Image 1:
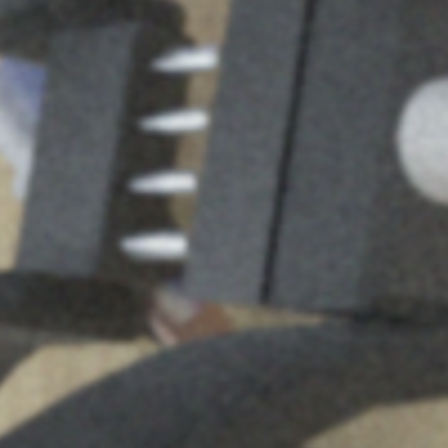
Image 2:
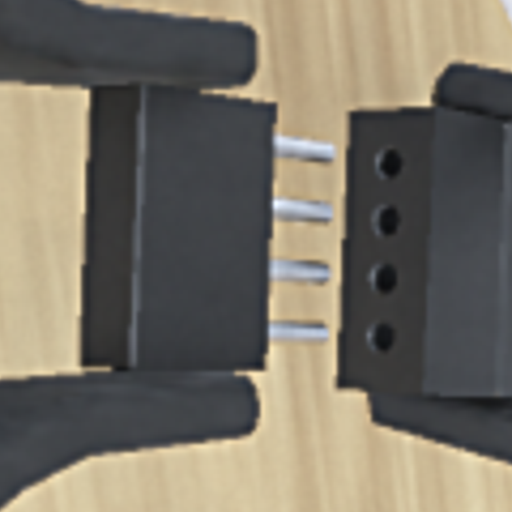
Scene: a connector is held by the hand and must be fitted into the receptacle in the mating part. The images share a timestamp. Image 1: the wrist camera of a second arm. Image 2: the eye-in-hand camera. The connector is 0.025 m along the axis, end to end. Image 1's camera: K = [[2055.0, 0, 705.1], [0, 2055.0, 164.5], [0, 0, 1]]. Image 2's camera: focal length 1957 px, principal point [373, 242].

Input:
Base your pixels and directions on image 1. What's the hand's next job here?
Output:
It's lined up and straight, so guide it straight in.
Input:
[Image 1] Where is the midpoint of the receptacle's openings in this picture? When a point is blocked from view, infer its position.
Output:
[262, 147]
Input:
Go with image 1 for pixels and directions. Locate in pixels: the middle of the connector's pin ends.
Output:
[208, 150]
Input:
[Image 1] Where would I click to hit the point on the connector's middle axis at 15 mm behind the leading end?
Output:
[116, 156]
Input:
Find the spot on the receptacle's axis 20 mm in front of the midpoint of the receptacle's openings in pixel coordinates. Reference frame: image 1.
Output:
[133, 152]
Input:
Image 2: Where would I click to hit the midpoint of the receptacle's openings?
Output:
[384, 249]
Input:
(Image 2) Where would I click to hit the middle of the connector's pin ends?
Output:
[322, 243]
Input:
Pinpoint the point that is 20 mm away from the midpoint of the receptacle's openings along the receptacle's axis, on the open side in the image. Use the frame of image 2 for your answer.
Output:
[229, 233]
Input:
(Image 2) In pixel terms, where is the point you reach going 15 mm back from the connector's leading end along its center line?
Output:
[200, 233]
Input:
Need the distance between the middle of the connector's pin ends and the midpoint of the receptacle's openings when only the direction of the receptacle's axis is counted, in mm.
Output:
8.2
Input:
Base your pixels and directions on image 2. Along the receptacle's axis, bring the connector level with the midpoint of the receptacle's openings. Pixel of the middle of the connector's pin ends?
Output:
[382, 249]
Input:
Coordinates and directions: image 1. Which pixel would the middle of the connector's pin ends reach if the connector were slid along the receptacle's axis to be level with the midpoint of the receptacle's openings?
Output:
[264, 148]
